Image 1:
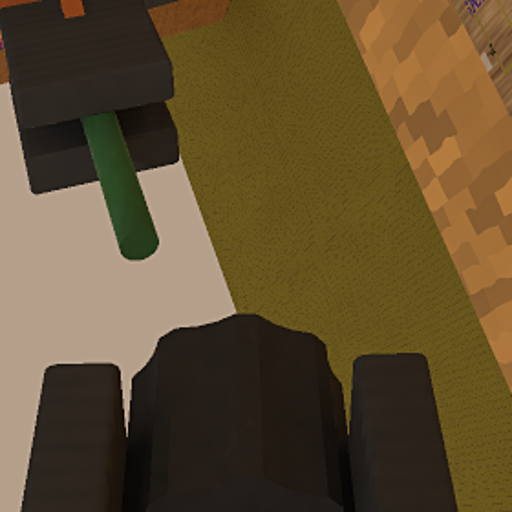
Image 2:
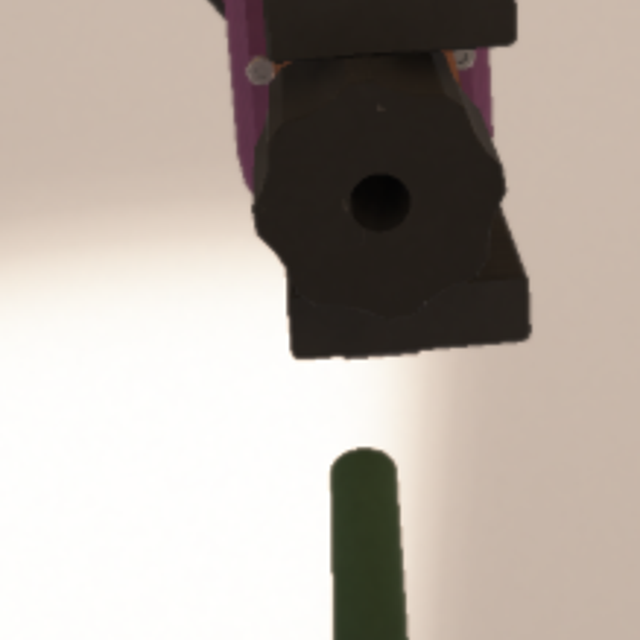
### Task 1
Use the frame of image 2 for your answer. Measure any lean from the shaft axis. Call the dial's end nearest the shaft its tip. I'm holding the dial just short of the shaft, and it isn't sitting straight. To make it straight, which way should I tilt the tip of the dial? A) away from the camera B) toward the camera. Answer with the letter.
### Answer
A
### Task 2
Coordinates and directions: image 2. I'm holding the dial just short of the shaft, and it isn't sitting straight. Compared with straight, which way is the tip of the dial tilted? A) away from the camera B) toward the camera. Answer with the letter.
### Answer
B
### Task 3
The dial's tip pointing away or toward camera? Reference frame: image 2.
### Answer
toward
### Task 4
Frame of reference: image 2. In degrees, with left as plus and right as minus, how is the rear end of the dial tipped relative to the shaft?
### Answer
+1.9°
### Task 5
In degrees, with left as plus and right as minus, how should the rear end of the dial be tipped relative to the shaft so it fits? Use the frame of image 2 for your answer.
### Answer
-1.9°
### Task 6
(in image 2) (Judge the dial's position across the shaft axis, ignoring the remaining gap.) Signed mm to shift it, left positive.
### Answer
2.8 mm
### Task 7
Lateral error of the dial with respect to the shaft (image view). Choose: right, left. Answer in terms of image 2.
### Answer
Right
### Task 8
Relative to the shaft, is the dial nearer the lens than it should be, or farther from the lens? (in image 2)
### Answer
Nearer
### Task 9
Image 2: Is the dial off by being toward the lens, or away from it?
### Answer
Toward the lens, 5.5 mm.
